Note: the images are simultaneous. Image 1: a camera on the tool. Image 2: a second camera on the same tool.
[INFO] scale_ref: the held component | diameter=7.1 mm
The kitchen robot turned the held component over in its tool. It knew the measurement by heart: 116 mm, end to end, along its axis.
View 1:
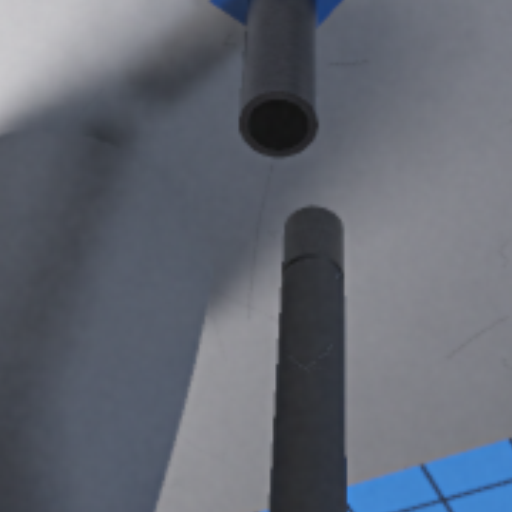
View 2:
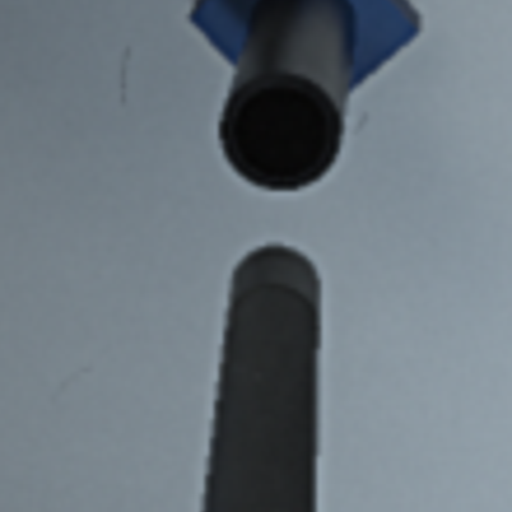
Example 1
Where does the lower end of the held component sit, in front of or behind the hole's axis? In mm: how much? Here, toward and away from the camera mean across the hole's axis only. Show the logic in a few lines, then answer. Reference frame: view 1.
View 1: leading end at (314, 226), hole at (278, 124)
View 2: leading end at (275, 284), hole at (280, 132)
Let g be the gap along the axis, d the offset away from view 1's camera, and s the offset to the right in view 1
s ≈ 4.7 mm
In view 1 it looks 12.0 mm out along the axis: 0.54 g + 0.84 d - 0.02 s = 12.0
In view 2 it looks 2.1 mm across the axis (right is positive): -1.0 d + 0.02 s = 2.1
Solving: g = 25.5 mm, d = -2.0 mm
Answer: 2.0 mm in front
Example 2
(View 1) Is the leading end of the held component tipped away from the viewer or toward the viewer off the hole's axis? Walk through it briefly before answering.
Leading end at (314, 226)
30 mm back along its center line: (310, 393)
If it were straight, that would be at (315, 401)
The difference has a component of 7.6 px toward the viewer
At about 7.33 px/mm, that's 7.6 / 7.33 = 1.0 mm
Its rear end leans asin(1.0 / 30) = 2° that way, so its leading end points away from the viewer
Answer: Away
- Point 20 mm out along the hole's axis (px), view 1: (275, 211)
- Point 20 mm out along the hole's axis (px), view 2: (266, 201)
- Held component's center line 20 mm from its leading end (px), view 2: (269, 374)
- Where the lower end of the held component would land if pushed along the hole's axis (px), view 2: (293, 187)
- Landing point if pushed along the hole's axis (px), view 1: (313, 112)
